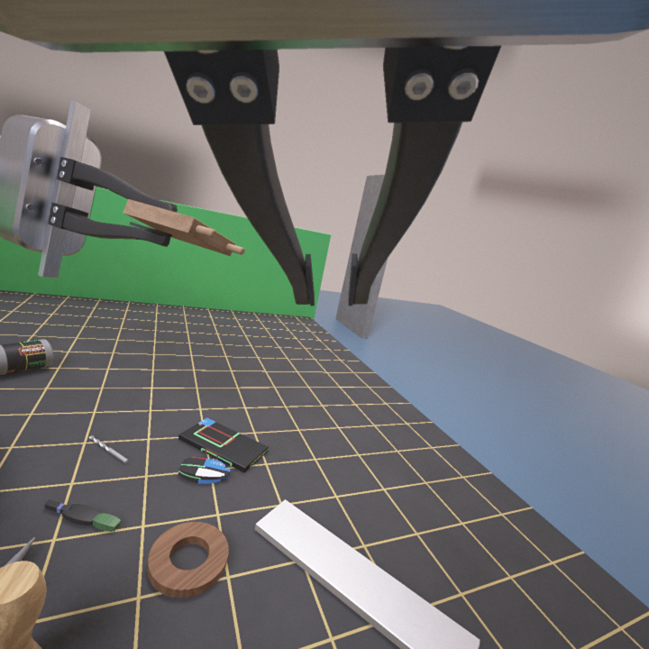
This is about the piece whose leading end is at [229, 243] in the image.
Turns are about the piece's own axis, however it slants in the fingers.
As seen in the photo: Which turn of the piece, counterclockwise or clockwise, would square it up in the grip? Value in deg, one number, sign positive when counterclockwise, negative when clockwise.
10
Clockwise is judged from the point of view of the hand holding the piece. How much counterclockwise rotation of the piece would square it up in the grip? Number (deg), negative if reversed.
-10
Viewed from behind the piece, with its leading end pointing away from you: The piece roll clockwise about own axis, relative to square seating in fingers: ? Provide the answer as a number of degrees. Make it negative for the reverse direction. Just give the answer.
-10
